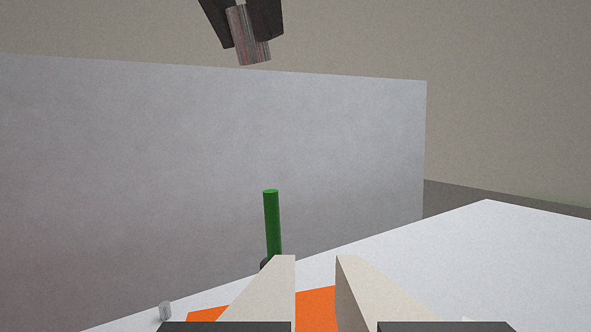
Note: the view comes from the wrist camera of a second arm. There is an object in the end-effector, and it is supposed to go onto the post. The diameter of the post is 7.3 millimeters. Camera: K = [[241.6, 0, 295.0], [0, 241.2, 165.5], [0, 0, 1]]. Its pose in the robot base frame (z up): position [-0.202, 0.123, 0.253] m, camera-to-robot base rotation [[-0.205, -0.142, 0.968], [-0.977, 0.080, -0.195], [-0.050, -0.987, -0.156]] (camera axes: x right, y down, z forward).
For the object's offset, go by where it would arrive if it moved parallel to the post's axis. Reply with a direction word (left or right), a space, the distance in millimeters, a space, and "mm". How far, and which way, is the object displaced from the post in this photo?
left 2.6 mm
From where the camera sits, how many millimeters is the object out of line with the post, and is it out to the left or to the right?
2.6 mm, to the left
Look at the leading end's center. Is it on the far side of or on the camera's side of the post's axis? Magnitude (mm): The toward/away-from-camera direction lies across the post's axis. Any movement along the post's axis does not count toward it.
Far side, 2.4 mm
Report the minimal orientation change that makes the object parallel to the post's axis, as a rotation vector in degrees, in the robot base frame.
[11, 17, 0]
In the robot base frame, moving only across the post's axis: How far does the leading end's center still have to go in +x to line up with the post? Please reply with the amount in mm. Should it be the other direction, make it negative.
-2.6
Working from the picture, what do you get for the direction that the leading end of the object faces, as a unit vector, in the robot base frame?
[0.30, -0.19, -0.94]
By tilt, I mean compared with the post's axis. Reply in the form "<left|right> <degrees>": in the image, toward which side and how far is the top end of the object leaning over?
left 9
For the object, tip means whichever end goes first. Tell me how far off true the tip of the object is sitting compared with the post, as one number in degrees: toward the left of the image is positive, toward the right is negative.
-9°
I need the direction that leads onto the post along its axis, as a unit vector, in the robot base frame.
[0.00, 0.00, -1.00]
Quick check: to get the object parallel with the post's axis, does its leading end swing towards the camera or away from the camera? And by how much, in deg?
Towards, 18 degrees
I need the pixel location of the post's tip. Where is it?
(270, 190)
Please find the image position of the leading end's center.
(255, 62)
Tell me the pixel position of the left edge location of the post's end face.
(262, 191)
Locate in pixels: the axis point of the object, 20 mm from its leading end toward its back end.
(243, 9)
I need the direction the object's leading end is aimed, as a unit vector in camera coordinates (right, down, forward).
[0.17, 0.87, 0.47]
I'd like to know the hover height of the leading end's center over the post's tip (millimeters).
57.9 mm
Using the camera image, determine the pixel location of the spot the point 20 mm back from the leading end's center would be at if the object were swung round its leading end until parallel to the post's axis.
(252, 13)
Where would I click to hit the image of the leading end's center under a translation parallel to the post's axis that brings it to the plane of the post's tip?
(264, 190)
